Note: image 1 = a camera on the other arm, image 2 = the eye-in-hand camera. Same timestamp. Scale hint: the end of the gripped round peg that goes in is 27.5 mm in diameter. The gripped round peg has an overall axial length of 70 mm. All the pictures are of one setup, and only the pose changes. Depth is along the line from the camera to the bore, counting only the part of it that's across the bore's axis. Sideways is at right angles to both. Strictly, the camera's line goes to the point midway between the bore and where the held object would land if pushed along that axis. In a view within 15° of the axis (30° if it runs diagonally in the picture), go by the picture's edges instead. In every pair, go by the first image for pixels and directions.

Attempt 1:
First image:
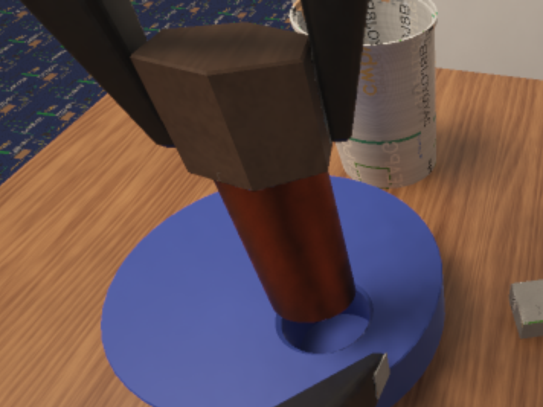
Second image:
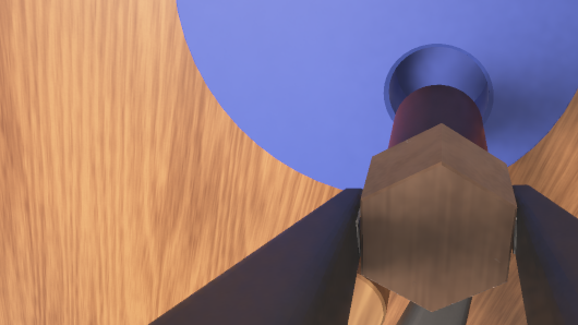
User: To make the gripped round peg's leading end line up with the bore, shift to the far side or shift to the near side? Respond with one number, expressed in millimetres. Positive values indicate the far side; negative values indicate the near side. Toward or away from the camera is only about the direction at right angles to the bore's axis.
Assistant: 3.5
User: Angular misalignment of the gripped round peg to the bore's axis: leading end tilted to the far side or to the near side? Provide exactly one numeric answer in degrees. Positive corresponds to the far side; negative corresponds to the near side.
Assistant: -7
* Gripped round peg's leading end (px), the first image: (315, 297)
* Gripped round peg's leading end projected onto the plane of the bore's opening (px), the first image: (327, 321)

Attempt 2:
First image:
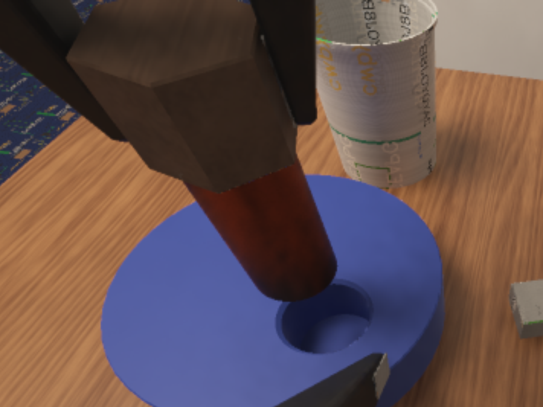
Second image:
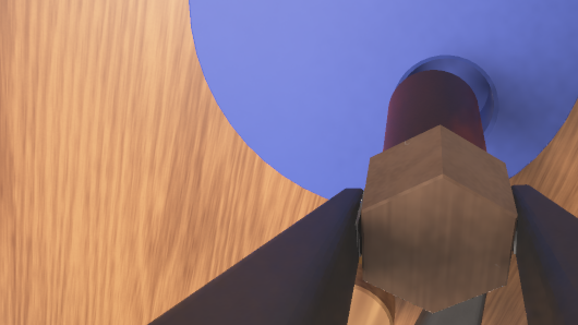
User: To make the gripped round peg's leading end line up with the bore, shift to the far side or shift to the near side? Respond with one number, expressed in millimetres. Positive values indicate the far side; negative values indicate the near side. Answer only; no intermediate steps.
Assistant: -6.5
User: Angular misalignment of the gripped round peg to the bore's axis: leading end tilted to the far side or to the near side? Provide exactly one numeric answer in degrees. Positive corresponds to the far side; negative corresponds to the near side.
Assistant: 3
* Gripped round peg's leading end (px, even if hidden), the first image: (297, 271)
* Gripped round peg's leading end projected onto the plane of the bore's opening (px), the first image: (314, 304)

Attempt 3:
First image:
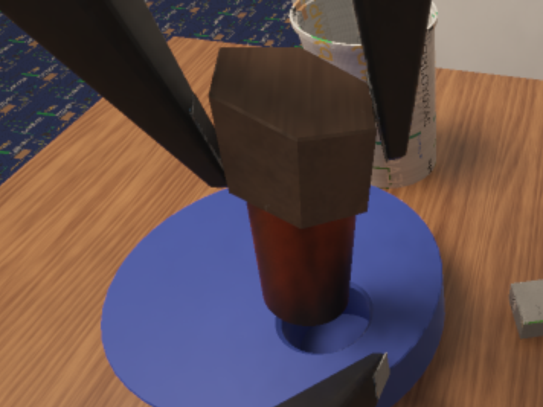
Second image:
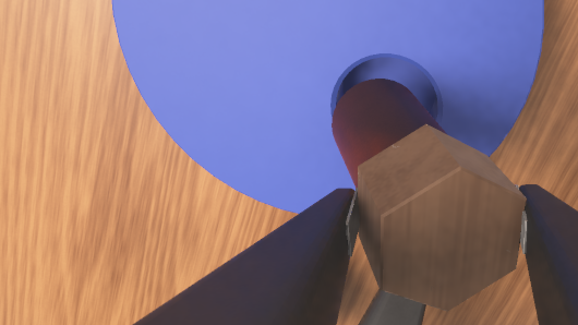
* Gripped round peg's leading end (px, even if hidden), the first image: (307, 297)
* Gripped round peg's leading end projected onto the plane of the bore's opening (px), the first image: (317, 315)

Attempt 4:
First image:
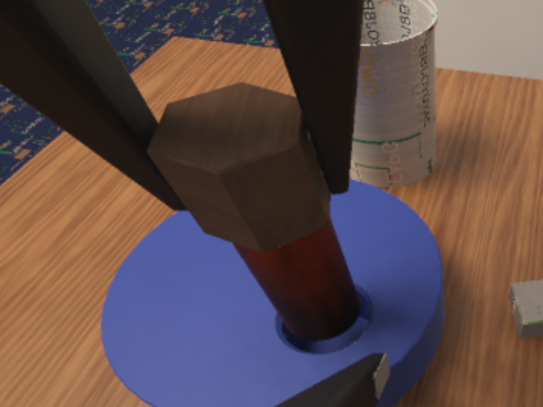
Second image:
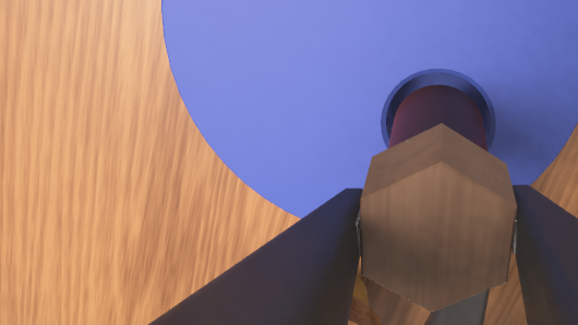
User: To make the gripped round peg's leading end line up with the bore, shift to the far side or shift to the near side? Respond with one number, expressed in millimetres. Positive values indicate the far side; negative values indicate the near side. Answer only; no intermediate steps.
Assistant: 0.0
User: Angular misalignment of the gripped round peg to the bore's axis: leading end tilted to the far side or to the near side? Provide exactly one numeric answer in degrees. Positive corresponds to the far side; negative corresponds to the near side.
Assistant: 0
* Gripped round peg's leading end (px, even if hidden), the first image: (324, 312)
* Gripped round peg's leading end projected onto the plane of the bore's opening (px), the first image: (325, 314)

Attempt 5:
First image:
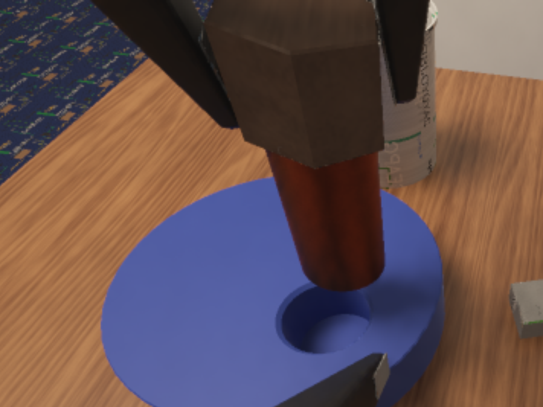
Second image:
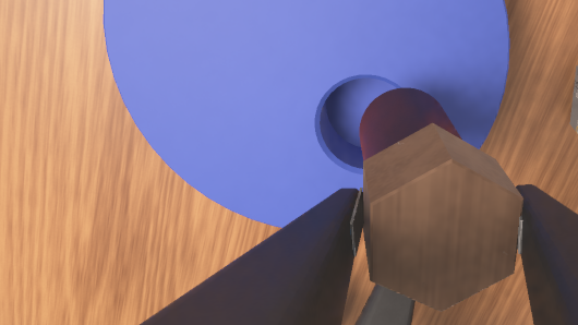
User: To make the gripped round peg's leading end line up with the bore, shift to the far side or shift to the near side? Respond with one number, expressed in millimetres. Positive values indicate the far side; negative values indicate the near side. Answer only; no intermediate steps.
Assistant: -1.9
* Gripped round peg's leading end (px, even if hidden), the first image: (344, 264)
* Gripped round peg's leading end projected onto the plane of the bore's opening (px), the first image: (357, 299)
